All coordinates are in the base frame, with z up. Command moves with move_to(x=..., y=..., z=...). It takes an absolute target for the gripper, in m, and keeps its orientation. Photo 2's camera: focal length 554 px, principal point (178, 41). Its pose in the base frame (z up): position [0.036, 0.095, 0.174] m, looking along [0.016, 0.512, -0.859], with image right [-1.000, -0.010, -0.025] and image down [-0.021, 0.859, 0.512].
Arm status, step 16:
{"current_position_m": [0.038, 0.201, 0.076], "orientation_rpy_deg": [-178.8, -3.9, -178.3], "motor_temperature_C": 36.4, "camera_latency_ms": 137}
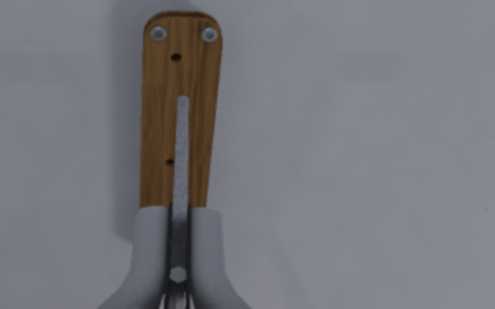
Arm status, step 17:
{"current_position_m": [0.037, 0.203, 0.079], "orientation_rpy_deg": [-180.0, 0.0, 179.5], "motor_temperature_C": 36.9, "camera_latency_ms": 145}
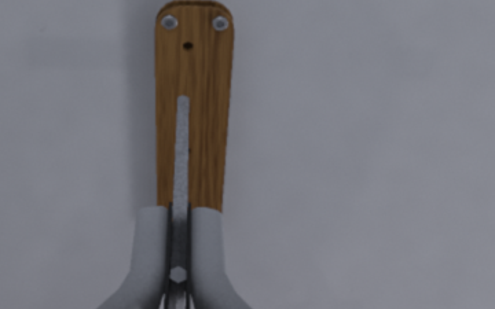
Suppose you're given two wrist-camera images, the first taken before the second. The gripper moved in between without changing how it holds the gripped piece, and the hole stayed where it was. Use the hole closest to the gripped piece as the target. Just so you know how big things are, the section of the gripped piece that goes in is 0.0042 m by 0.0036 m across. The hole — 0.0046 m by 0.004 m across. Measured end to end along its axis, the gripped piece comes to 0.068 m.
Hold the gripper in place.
move_to(x=0.037, y=0.203, z=0.079)
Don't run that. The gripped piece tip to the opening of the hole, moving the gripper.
move_to(x=0.036, y=0.201, z=0.049)
